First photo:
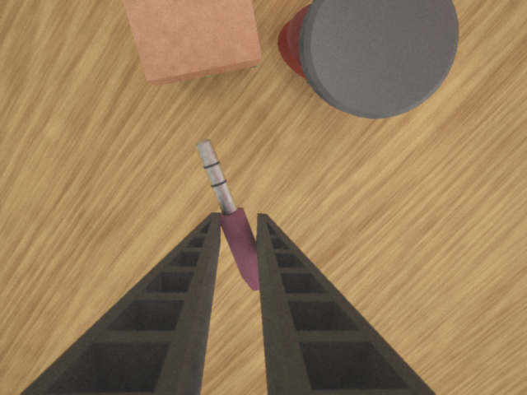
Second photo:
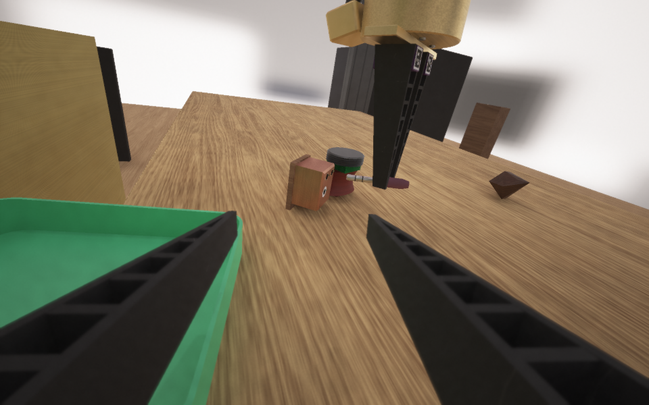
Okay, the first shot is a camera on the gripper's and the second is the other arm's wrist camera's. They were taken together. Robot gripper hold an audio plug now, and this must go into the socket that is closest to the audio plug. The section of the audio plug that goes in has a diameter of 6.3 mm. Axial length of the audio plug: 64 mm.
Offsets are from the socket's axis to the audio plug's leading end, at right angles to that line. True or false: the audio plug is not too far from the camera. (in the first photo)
True
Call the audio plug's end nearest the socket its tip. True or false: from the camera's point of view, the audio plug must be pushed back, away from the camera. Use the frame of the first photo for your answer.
True
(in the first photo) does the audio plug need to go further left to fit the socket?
no
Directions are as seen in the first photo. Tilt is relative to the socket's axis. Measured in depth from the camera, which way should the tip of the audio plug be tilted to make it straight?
Toward the camera
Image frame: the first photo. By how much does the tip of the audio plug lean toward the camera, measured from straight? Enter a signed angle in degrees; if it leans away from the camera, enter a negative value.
-7°
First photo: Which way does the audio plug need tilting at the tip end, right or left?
Right
